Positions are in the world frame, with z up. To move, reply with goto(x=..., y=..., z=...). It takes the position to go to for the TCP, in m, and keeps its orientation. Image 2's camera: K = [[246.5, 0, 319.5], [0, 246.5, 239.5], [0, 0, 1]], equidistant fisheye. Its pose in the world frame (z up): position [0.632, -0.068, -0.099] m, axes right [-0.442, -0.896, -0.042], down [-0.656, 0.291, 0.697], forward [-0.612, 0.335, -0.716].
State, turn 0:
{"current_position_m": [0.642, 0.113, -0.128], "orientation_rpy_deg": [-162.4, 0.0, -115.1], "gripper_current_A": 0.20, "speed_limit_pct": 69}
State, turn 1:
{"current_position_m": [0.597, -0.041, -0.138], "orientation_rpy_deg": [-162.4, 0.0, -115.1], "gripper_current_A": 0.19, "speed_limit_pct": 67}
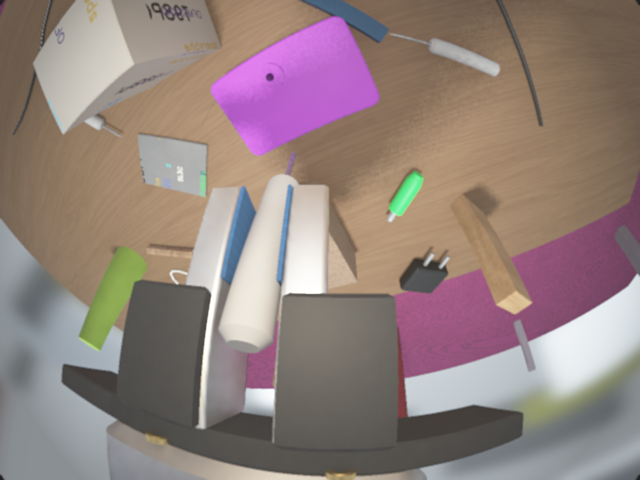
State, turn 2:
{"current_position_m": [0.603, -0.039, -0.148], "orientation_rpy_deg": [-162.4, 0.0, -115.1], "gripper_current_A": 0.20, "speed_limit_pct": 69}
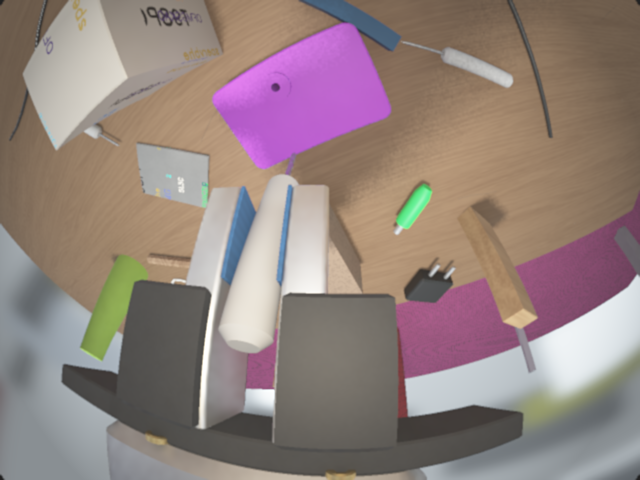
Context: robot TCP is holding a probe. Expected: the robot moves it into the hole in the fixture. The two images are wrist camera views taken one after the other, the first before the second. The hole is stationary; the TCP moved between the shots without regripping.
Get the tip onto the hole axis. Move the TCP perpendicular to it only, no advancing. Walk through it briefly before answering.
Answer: Now at [0.603, -0.039, -0.148]
Move by [0.024, 0.003, 0.000]
x: 0.603 + 0.024 = 0.627
y: -0.039 + 0.003 = -0.036
z: -0.148 + 0.000 = -0.148
So: goto(x=0.627, y=-0.036, z=-0.148)
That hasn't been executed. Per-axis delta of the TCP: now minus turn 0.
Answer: [-0.039, -0.152, -0.020]
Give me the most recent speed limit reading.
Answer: 69%
